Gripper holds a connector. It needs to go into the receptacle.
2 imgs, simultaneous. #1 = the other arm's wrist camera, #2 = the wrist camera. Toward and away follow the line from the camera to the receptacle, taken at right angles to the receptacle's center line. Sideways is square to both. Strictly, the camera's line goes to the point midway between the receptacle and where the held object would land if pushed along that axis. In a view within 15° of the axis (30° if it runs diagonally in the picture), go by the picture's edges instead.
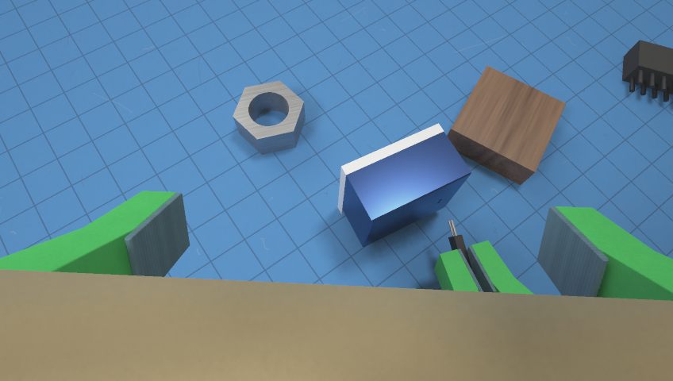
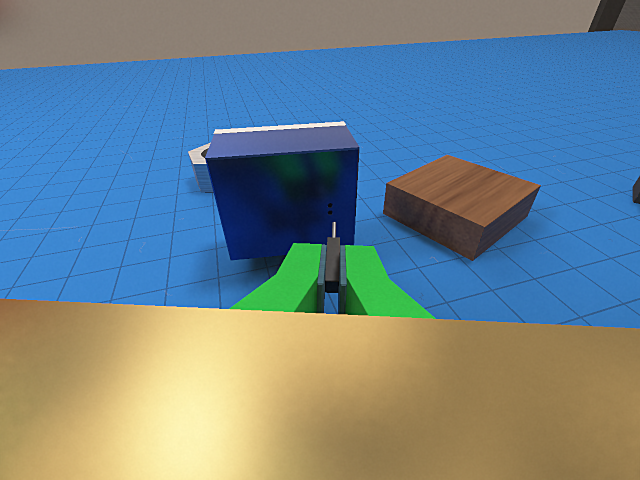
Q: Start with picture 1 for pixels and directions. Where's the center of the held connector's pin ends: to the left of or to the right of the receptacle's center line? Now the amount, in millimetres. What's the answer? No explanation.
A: 0 mm
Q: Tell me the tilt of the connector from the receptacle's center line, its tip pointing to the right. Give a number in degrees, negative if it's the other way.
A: 16.0
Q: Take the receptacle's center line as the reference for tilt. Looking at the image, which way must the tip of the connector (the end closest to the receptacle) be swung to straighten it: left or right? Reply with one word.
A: left
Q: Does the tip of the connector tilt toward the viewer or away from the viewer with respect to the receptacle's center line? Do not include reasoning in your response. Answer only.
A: Toward
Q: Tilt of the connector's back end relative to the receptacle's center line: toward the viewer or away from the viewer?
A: Away
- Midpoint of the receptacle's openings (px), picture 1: (439, 201)
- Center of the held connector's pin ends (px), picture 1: (450, 220)
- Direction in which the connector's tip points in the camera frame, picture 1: [-0.25, -0.96, 0.11]
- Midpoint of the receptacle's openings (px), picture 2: (330, 209)
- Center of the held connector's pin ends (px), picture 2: (334, 226)
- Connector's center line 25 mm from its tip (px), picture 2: (332, 282)
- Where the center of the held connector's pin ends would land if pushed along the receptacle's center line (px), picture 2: (329, 210)
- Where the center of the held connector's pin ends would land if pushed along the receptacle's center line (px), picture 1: (438, 201)
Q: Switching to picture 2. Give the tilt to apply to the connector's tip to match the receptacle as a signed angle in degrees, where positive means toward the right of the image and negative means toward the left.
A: -14.2°
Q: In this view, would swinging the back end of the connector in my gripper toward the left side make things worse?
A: Yes
